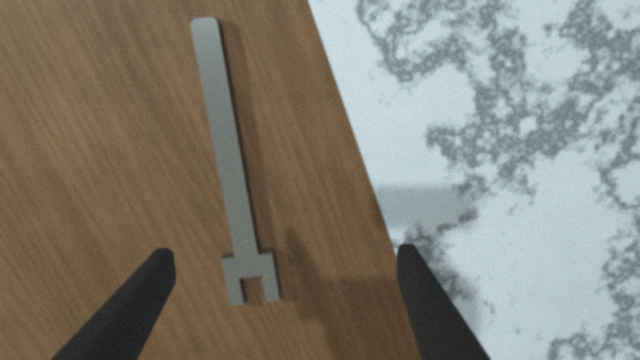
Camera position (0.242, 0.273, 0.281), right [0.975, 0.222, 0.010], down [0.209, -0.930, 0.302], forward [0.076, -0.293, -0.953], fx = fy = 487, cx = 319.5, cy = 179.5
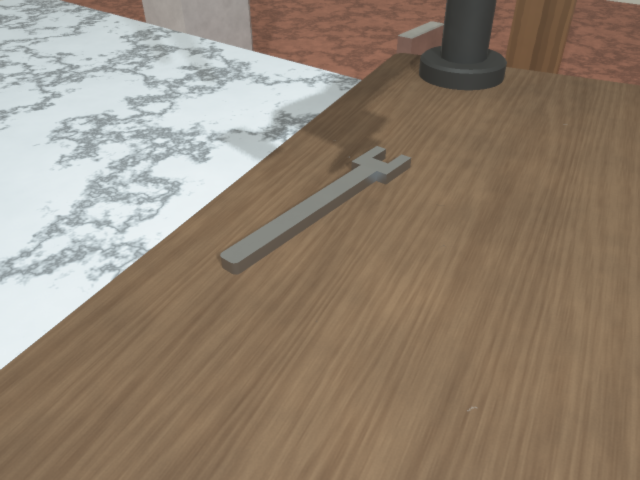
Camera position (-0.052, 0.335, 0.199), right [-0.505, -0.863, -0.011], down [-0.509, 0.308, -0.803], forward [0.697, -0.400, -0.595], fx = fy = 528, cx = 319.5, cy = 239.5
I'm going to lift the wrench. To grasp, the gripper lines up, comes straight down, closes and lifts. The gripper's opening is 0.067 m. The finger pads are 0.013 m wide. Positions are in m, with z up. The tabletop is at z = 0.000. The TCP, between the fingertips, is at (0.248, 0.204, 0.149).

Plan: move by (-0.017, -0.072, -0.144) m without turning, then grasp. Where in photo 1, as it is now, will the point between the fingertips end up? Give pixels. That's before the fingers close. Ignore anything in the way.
(248, 252)

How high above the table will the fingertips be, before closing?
0.005 m

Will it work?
Yes.

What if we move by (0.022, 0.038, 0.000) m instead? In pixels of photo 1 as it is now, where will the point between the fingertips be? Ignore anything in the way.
(388, 159)

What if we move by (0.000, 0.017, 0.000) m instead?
(297, 211)

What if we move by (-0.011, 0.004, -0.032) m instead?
(263, 205)

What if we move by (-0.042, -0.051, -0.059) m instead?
(178, 284)
